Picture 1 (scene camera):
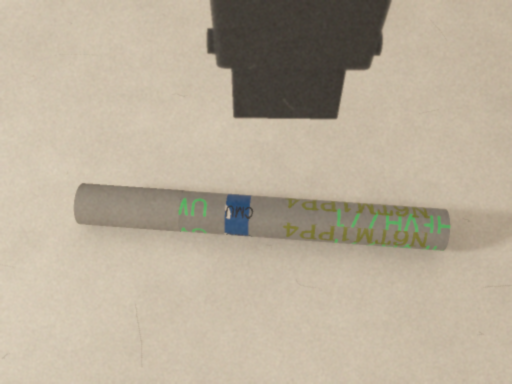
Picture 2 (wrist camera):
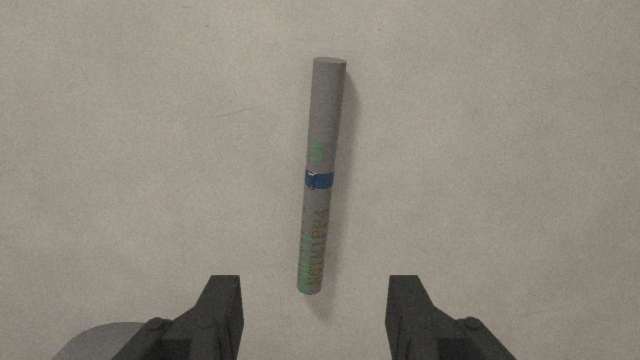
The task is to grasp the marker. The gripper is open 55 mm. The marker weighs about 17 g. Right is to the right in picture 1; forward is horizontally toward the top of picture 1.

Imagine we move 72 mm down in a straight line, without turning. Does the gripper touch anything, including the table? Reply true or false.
false
